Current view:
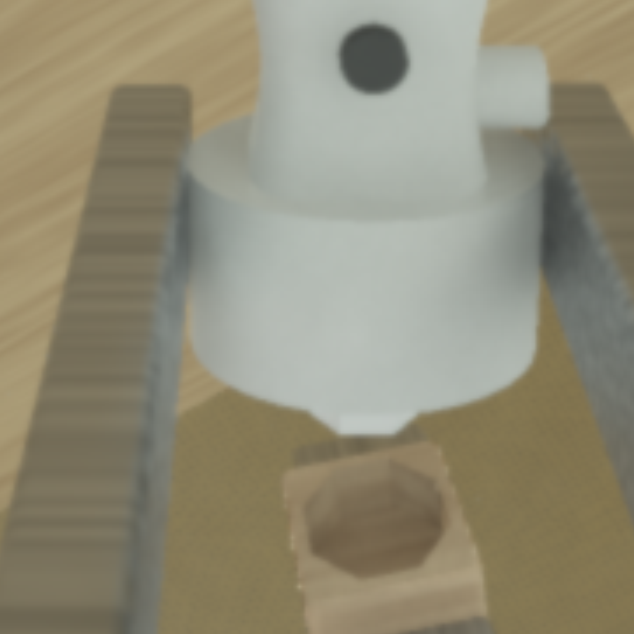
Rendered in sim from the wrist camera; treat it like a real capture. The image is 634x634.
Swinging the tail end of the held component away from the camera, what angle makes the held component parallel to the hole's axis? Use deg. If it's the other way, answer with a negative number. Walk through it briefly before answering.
If it were straight, the held component would be seen about 51° from end-on
It's seen about 49° from end-on
Its tail end leans 51 - 49 = 2° towards the camera, so its tip points away from the camera
=> +2
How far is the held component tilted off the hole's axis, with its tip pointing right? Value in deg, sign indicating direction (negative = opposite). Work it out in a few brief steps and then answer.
Tip at (361, 387)
30 mm back along its center line: (364, 119)
If it were straight, that would be at (320, 114)
The difference has a component of 42.7 px right
At about 10.59 px/mm, that's 42.7 / 10.59 = 4.0 mm
Its tail end leans asin(4.0 / 30) = 8° that way, so its tip points left
=> -8
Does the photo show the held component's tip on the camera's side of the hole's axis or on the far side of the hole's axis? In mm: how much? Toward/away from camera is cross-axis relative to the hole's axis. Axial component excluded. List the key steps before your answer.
Tip at (361, 387), hole at (375, 515)
Gap along the axis ≈ 11.2 mm
Pushed straight in, it lands at (375, 482)
Its miss has a component of 32.6 px away from the camera
Scale that way ≈ 7.95 px/mm
Offset = 32.6 / 7.95 = 4.1 mm
=> Far side, 4.1 mm
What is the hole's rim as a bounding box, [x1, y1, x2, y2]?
[303, 459, 448, 578]
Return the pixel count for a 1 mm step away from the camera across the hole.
8.2
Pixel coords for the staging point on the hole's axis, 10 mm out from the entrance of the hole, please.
(362, 428)
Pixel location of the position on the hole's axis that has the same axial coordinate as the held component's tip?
(360, 417)
